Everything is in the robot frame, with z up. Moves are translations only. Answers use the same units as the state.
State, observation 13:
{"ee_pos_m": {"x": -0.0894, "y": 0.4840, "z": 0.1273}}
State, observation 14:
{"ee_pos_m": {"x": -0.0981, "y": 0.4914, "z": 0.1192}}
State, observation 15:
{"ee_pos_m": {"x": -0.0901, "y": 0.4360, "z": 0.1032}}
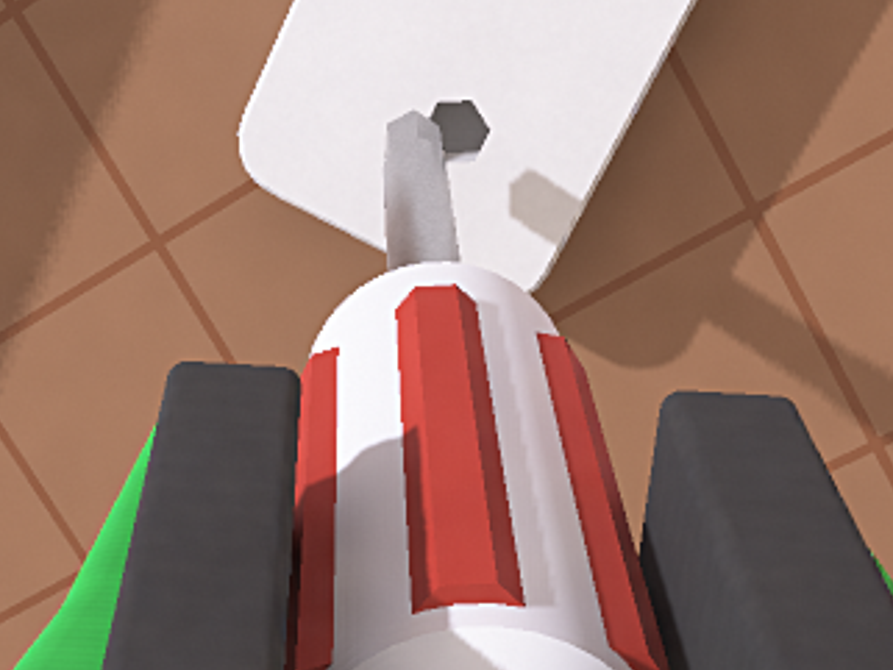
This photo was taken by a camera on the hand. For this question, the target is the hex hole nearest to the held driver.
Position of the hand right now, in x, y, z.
{"x": -0.0901, "y": 0.4360, "z": 0.1032}
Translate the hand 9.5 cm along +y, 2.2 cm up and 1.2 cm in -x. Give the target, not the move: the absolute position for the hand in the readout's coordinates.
{"x": -0.1021, "y": 0.5310, "z": 0.1252}
